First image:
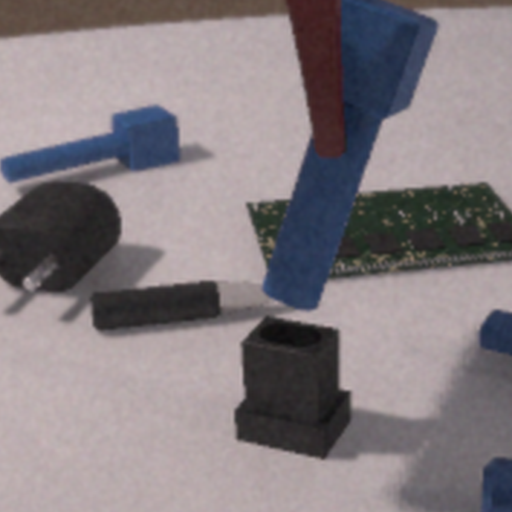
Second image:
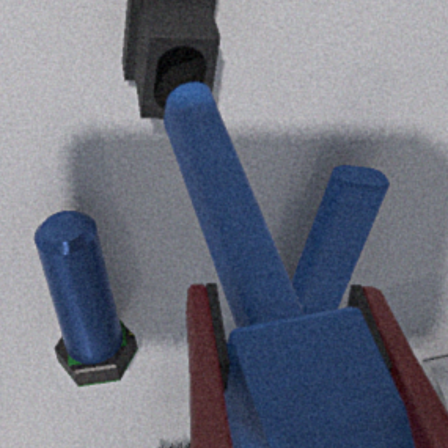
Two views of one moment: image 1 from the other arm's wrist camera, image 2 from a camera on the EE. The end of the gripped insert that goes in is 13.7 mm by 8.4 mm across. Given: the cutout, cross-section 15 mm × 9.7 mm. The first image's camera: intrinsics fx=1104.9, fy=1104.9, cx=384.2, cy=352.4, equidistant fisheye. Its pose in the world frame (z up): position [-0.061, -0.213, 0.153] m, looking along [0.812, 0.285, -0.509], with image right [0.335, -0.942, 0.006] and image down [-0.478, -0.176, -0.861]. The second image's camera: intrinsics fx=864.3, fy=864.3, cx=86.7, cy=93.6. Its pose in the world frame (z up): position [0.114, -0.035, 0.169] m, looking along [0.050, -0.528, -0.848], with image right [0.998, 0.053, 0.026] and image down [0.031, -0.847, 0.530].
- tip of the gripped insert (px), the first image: (288, 299)
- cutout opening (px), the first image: (290, 334)
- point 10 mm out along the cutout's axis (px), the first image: (288, 296)
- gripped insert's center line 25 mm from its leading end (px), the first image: (322, 199)
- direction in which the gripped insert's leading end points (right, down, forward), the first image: [-0.32, 0.86, 0.39]
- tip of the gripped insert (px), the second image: (185, 105)
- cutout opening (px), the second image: (179, 79)
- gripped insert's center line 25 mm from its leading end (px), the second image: (229, 217)
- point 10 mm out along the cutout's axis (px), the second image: (186, 108)
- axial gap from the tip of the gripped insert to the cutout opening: 9.1 mm
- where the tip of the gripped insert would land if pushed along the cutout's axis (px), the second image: (180, 80)
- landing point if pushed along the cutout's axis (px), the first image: (290, 334)

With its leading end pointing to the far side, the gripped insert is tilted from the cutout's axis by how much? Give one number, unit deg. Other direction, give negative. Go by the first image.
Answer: -4

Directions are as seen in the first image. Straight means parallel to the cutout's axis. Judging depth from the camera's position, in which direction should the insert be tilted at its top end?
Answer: Toward the camera's position

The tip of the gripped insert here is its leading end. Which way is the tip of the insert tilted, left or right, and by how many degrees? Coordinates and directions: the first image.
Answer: Left, 19 degrees

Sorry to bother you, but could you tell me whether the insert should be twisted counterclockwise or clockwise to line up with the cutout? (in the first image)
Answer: Clockwise

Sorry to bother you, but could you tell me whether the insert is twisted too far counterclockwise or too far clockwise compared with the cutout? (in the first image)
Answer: Counterclockwise
